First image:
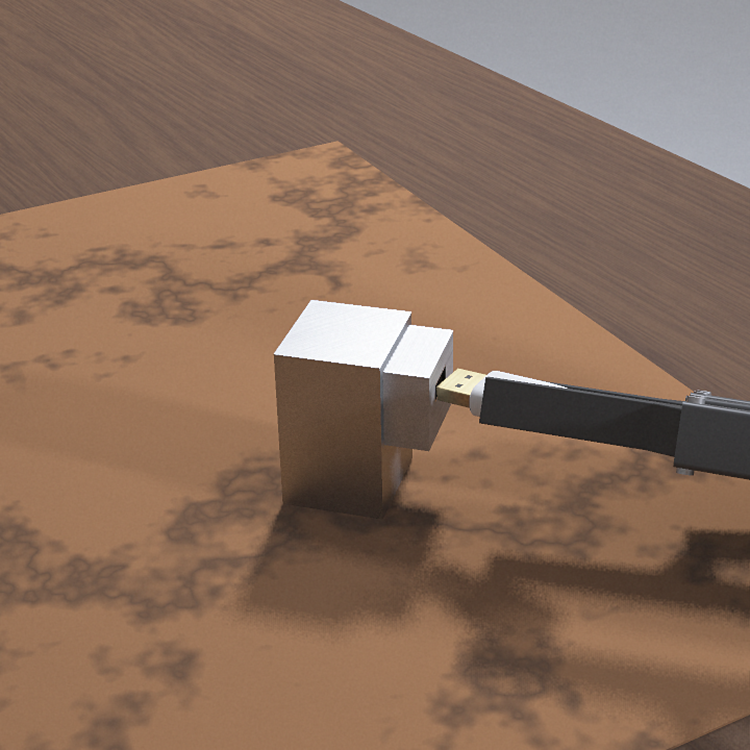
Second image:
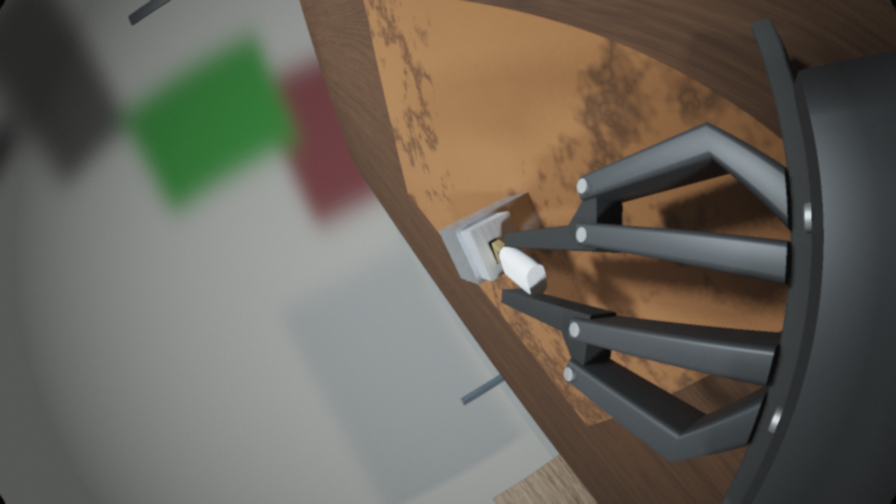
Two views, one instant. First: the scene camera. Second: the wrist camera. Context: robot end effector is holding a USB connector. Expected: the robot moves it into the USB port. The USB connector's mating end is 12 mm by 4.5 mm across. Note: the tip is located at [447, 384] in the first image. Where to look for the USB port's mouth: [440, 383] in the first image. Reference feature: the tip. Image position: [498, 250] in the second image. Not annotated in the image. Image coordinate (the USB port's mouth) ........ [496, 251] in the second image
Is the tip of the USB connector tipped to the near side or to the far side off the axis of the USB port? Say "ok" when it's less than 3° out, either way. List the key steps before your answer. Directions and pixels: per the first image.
Tip at [447, 384]
10 mm back along its center line: [477, 391]
If it were straight, that would be at [481, 388]
The difference has a component of 2.0 px to the near side
At about 0.64 px/mm, that's 2.0 / 0.64 = 3.1 mm
Its back end leans asin(3.1 / 10) = 18° that way, so its tip points to the far side
=> Far side
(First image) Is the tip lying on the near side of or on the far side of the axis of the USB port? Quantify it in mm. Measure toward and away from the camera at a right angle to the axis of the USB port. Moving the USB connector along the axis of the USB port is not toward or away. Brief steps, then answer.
The first image: tip at [447, 384], USB port at [440, 383]
The second image: tip at [498, 250], USB port at [496, 251]
Let g be the gap along the axis, d the offset away from the first image's camera, and s the offset downward in the first image
s ≈ 0.0 mm
In the first image it looks 2.1 mm out along the axis: 0.98 g + 0.21 d = 2.1
In the second image it looks -0.2 mm across the axis (down is positive): -1.0 d - 0.01 s = -0.2
Solving: g = 2.1 mm, d = 0.2 mm
=> 0.2 mm to the far side
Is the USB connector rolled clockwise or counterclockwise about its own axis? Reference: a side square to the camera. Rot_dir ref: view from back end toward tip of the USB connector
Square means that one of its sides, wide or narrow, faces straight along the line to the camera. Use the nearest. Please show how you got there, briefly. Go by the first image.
Across its tip, its midline runs from [446, 377] to [448, 390]
Square to the camera, that would run from [449, 376] to [445, 391]
So it's rolled about 35° counterclockwise
=> Counterclockwise
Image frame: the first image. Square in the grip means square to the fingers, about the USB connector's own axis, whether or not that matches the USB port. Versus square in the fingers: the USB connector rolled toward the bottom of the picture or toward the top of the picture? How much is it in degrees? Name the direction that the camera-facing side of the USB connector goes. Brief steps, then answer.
Across its tip, its midline runs from [446, 377] to [448, 390]
Square in the fingers, that would run from [449, 376] to [445, 391]
So it's rolled about 31° toward the bottom of the picture
=> 31° down
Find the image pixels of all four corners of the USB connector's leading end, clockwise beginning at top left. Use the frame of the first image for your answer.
[435, 387], [457, 367], [459, 381], [437, 400]
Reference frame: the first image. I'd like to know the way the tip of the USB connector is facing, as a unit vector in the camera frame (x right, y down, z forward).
[-0.82, -0.20, 0.54]
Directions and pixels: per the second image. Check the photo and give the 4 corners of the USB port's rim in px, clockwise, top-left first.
[487, 242], [495, 238], [504, 259], [497, 263]
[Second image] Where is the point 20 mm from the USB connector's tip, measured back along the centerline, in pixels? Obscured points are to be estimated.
[518, 266]
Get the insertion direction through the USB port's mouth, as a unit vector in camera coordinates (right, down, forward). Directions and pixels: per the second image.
[-0.29, -0.05, 0.96]
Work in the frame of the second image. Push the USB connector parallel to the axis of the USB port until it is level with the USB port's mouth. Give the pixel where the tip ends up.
[496, 250]
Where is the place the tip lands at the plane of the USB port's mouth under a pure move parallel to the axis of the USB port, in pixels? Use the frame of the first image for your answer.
[440, 383]
